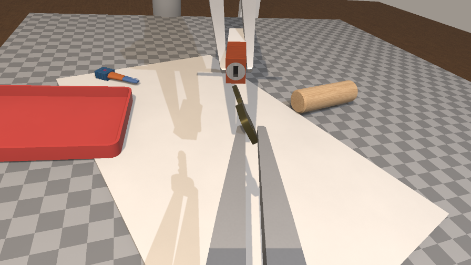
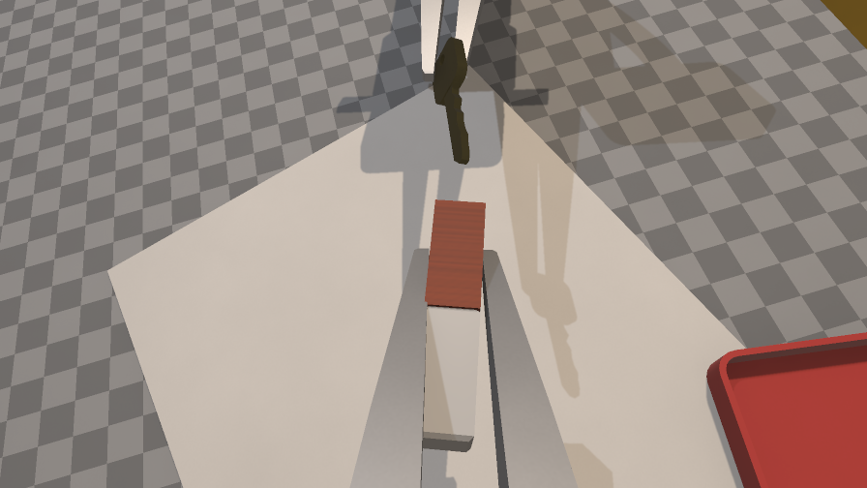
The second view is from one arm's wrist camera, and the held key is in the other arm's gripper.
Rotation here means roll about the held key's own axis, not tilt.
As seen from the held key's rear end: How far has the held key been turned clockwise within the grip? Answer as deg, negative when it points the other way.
-24.4
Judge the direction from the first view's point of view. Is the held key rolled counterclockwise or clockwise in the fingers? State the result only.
counterclockwise
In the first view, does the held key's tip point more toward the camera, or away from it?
away
